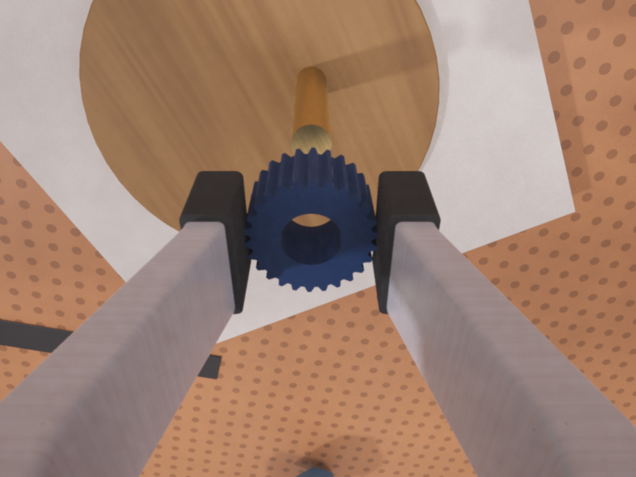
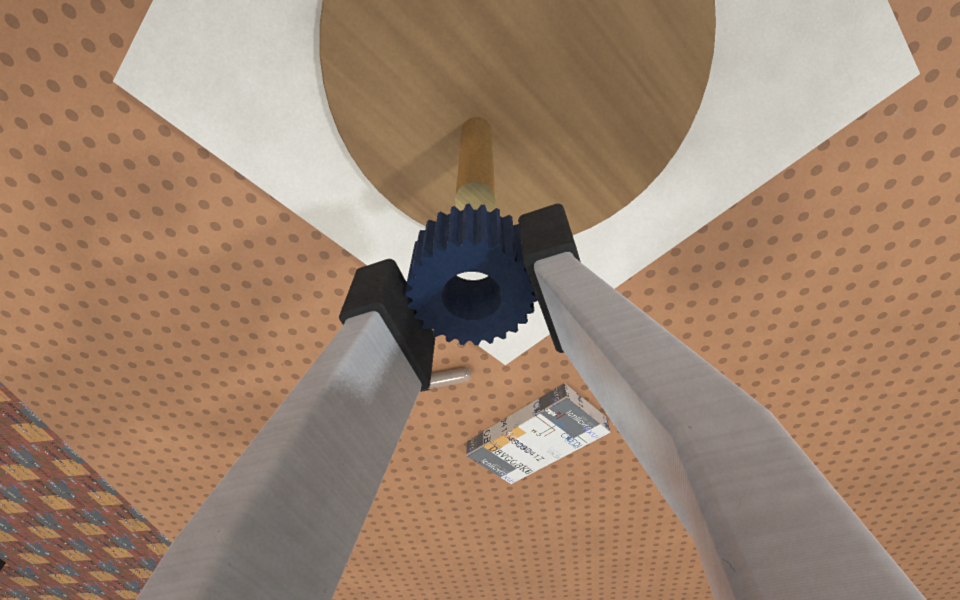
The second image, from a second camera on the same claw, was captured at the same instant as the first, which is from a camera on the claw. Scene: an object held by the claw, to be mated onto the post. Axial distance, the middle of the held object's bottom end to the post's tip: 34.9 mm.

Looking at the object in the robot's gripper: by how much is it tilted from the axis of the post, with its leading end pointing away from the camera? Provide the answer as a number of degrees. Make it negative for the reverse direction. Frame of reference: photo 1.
0
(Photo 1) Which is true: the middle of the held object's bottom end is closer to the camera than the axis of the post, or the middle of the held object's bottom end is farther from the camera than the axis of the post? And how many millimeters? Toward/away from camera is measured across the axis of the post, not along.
Farther, 1.1 mm
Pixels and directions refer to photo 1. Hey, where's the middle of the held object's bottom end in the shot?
(311, 203)
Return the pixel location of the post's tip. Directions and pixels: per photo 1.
(311, 144)
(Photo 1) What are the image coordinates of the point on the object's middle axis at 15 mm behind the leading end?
(311, 236)
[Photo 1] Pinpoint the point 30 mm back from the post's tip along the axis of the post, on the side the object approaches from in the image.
(311, 190)
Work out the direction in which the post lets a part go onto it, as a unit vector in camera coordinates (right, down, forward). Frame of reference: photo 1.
[-0.01, -0.56, 0.83]
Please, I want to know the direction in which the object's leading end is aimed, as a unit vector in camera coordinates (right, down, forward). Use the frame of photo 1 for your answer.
[-0.01, -0.56, 0.83]
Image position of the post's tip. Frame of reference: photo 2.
(475, 200)
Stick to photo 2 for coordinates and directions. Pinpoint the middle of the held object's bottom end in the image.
(472, 257)
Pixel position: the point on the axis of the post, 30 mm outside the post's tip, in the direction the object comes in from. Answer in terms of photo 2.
(474, 251)
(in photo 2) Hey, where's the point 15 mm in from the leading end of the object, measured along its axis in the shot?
(472, 292)
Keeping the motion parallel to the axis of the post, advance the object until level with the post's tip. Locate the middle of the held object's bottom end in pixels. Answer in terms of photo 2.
(474, 197)
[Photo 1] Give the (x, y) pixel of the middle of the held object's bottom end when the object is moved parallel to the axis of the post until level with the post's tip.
(311, 147)
